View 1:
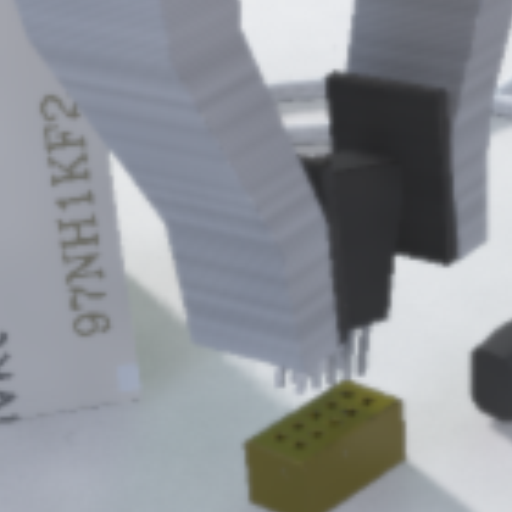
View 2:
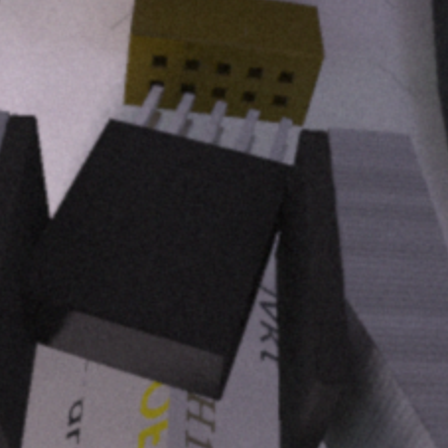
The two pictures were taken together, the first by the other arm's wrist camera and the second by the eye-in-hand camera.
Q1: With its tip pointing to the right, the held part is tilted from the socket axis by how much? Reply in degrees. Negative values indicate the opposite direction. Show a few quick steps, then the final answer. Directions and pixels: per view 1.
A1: Tip at (320, 380)
20 mm back along its center line: (334, 235)
If it were straight, that would be at (310, 247)
The difference has a component of 25.2 px to the right
At about 7.63 px/mm, that's 25.2 / 7.63 = 3.3 mm
Its tail end leans asin(3.3 / 20) = 9° that way, so its tip points to the left
So: -9
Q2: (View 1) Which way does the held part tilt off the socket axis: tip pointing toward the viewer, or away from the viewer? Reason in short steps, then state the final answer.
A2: If it were straight, the held part would be seen about 60° from end-on
It's seen about 74° from end-on
Its tail end leans 74 - 60 = 14° away from the viewer, so its tip points toward the viewer
So: Toward
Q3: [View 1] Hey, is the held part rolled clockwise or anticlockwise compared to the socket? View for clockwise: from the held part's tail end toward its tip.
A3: Anticlockwise
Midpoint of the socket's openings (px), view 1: (324, 418)
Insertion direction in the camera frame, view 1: [0.06, 0.83, 0.56]
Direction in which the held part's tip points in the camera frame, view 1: [-0.10, 0.93, 0.35]
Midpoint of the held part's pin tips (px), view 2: (220, 118)
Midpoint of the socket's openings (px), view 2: (221, 82)
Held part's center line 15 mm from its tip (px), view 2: (175, 219)
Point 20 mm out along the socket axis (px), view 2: (220, 217)
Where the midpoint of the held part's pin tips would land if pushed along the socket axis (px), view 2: (220, 83)
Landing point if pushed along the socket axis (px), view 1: (323, 418)
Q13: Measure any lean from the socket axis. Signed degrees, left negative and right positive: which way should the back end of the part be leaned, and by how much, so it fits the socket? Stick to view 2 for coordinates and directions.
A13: +16°
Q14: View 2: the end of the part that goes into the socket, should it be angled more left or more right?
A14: left
